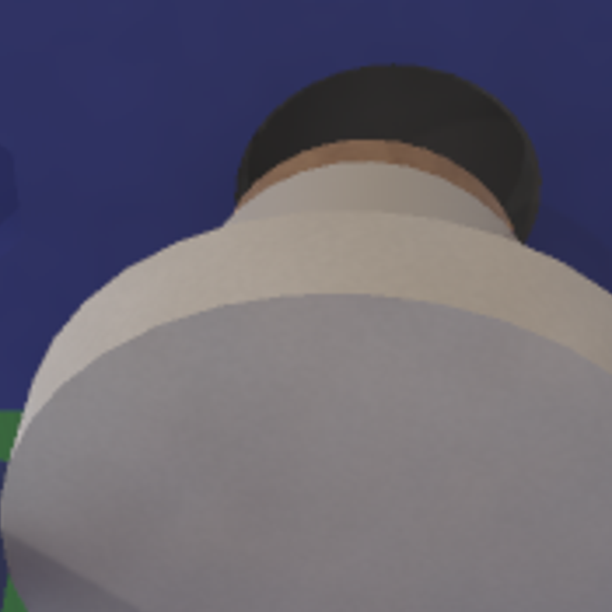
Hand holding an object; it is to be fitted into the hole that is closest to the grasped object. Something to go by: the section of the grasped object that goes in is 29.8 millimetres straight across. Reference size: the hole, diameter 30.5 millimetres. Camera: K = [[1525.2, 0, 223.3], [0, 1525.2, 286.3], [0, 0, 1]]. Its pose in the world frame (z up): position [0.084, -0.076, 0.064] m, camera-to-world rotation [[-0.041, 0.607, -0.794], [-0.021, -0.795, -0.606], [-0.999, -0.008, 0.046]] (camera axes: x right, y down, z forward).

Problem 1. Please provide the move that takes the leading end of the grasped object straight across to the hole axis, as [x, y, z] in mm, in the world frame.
[0.0, 2.4, -2.0]
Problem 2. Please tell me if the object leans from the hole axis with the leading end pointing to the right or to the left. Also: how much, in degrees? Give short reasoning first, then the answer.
Leading end at [369, 255]
30 mm back along its center line: [356, 466]
If it were straight, that would be at [381, 460]
The difference has a component of 25.3 px to the left
At about 11.55 px/mm, that's 25.3 / 11.55 = 2.2 mm
Its back end leans asin(2.2 / 30) = 4° that way, so its leading end points to the right
So: 4° right
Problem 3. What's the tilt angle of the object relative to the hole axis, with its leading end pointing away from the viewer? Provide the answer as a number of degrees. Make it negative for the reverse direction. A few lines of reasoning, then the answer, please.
If it were straight, the object would be seen about 36° from end-on
It's seen about 38° from end-on
Its back end leans 38 - 36 = 2° away from the viewer, so its leading end points toward the viewer
So: -2
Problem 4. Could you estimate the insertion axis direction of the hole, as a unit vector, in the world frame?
[-1.00, 0.00, 0.00]
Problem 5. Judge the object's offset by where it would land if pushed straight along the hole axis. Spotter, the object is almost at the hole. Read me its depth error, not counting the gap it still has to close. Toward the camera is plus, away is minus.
-2.2 mm
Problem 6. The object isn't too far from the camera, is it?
Yes, it is.
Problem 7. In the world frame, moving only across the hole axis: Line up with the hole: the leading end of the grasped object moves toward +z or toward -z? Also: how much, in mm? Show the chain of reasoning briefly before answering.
Move to the right ≈ 2.2 mm, along [0.00, 0.10, -1.00]
Move away from the viewer ≈ -2.2 mm, along [0.00, -1.00, -0.10]
z: 2.2 × -1.0 + -2.2 × -0.1 = -2.0 mm
So: 2.0 mm -z
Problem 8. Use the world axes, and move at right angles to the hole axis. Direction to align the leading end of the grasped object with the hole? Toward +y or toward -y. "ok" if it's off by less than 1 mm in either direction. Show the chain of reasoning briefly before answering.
Move to the right ≈ 2.2 mm, along [0.00, 0.10, -1.00]
Move away from the viewer ≈ -2.2 mm, along [0.00, -1.00, -0.10]
y: 2.2 × 0.1 + -2.2 × -1.0 = 2.4 mm
So: +y
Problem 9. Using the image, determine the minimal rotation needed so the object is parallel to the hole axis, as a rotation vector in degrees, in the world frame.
[0, 4, 2]
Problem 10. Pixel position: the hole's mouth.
[387, 198]
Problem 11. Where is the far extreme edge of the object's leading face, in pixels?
[377, 359]
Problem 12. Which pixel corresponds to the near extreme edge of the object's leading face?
[360, 140]
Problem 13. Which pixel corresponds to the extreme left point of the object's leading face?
[233, 259]
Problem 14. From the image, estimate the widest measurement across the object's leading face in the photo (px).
277
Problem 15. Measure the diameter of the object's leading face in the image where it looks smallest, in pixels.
217
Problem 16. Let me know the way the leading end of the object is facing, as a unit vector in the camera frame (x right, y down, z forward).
[0.11, -0.63, 0.77]
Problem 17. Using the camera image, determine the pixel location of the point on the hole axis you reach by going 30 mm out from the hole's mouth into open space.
[401, 386]
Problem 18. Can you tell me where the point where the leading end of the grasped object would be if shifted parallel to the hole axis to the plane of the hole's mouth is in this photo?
[367, 216]
